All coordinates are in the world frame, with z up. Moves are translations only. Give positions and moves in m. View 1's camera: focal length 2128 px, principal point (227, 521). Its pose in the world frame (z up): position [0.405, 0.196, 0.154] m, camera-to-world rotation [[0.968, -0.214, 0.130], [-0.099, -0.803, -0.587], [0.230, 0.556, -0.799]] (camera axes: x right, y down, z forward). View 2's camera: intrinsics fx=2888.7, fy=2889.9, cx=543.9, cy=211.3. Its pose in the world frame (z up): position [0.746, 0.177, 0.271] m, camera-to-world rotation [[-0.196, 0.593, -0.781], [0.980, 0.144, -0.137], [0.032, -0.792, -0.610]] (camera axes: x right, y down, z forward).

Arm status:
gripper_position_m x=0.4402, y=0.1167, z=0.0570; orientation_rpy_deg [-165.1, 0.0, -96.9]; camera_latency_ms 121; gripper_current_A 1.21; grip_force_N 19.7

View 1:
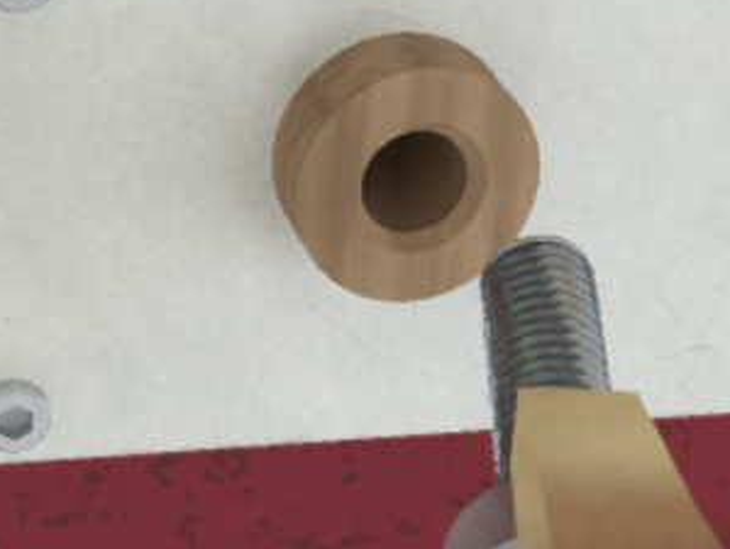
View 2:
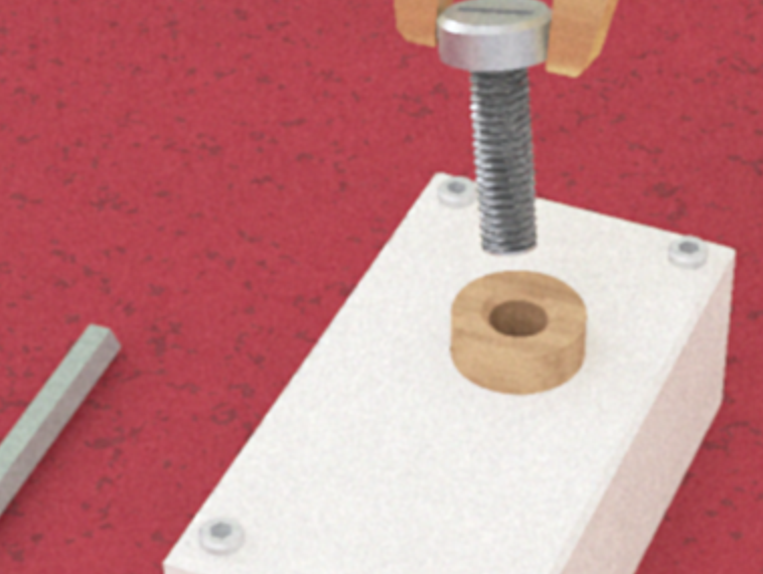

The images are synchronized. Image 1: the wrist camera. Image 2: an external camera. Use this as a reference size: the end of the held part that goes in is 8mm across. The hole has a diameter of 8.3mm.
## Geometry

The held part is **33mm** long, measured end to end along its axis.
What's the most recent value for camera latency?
121 ms

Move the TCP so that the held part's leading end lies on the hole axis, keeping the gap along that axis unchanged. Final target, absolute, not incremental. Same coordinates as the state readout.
x=0.4363, y=0.1175, z=0.0570
